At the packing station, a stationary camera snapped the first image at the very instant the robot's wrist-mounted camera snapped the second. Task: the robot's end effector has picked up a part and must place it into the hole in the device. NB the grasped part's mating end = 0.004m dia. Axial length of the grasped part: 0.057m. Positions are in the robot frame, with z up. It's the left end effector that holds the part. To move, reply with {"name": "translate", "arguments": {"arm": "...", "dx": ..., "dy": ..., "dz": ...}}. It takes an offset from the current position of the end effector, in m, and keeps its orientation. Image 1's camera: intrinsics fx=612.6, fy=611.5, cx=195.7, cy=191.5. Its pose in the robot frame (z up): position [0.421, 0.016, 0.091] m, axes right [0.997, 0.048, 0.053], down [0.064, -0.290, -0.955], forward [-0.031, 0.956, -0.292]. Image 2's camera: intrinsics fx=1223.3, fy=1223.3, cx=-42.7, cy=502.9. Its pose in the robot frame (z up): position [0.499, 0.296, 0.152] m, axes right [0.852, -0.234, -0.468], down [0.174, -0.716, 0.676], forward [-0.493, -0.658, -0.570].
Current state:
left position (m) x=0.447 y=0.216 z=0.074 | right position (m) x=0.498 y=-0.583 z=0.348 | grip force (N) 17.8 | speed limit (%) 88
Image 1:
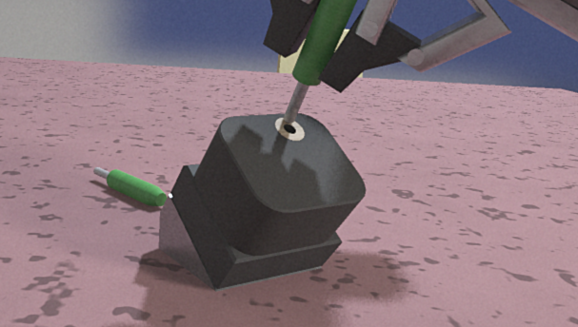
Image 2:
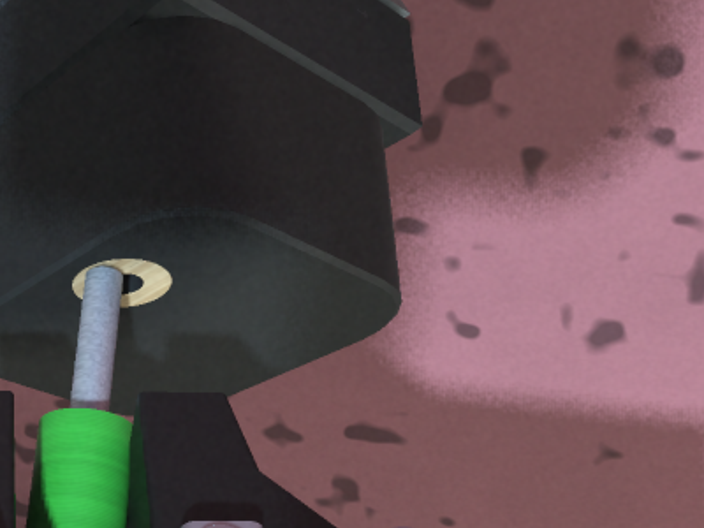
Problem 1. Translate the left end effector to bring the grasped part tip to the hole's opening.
{"name": "translate", "arguments": {"arm": "left", "dx": 0.000, "dy": -0.003, "dz": -0.002}}
